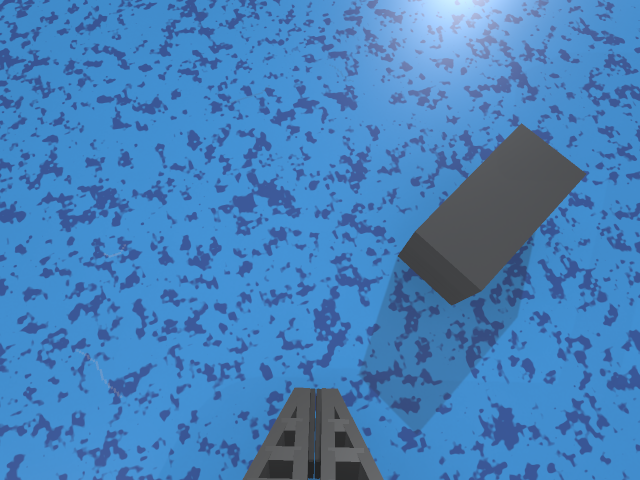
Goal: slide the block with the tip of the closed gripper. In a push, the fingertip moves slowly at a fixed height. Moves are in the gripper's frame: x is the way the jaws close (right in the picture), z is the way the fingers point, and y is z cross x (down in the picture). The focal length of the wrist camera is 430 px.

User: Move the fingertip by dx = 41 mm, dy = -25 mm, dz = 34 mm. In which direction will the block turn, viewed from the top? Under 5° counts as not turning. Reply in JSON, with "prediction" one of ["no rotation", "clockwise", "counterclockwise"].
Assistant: {"prediction": "no rotation"}

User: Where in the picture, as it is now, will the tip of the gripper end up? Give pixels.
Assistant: (447, 258)

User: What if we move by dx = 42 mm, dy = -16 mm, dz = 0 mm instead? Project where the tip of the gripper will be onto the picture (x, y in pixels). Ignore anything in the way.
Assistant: (471, 366)
